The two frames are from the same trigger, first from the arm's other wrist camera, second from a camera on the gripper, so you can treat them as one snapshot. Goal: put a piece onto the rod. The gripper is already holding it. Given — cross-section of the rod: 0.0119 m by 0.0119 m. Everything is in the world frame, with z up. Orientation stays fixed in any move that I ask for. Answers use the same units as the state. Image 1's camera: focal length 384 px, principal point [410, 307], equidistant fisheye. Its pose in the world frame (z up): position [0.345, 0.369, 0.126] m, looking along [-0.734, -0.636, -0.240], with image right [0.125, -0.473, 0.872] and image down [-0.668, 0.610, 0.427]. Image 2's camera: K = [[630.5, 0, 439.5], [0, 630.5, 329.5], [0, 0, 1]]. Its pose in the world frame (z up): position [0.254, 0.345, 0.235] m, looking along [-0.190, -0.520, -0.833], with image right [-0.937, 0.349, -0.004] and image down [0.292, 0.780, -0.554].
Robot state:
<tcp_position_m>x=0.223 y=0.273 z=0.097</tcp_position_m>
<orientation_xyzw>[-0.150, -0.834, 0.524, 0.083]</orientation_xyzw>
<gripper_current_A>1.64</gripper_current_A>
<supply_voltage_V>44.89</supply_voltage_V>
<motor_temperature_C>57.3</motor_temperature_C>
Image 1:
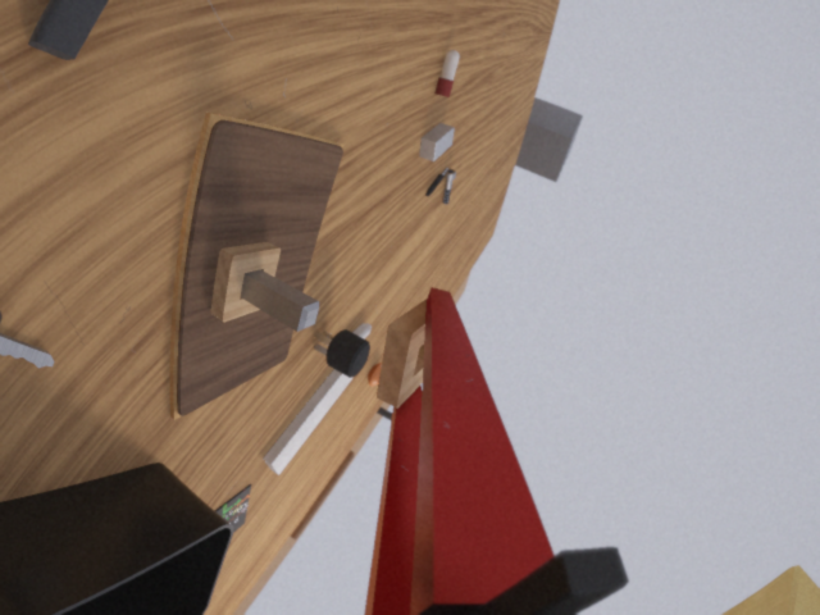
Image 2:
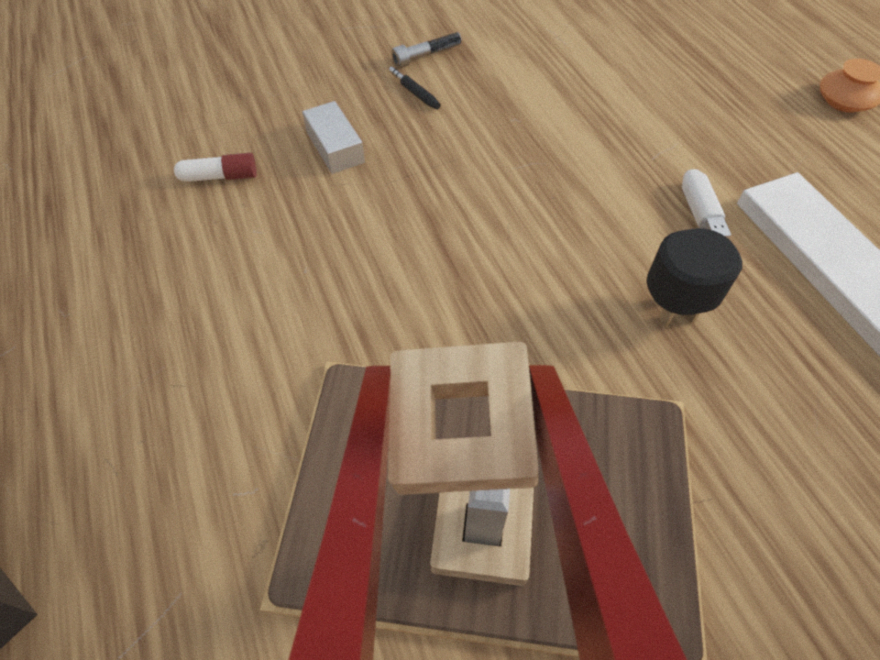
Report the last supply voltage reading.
44.89 V
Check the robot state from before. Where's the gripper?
x=0.223 y=0.273 z=0.097
